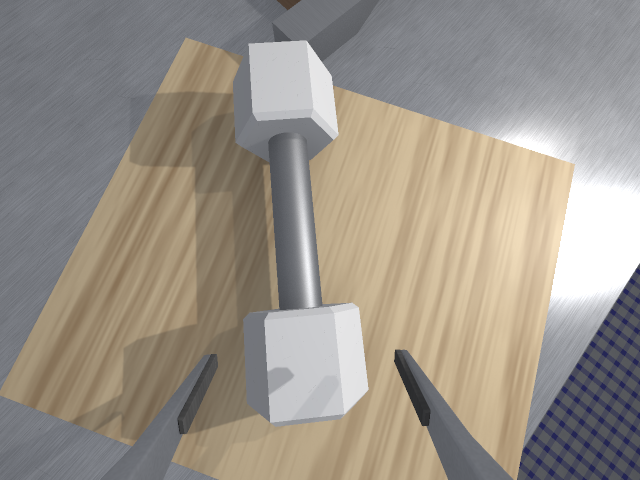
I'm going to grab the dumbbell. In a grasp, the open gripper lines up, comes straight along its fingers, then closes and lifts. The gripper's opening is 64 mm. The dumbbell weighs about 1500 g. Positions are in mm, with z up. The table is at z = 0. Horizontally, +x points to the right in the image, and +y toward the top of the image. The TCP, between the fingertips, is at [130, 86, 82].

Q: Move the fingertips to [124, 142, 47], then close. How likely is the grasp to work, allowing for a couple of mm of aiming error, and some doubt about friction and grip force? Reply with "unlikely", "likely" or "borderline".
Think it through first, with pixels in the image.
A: Open fingertips: [234, 229] and [358, 228]
Their height above the table: 47 mm
Way in: clear.
Between the pads: nothing. They close 7 mm short of it.
Answer: unlikely

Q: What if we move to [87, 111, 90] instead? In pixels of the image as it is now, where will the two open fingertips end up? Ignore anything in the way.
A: [88, 288] and [275, 285]

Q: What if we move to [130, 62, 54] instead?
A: [234, 403] and [379, 399]

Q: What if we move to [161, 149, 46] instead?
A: [307, 217] and [428, 215]

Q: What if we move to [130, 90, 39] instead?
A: [245, 332] and [370, 329]
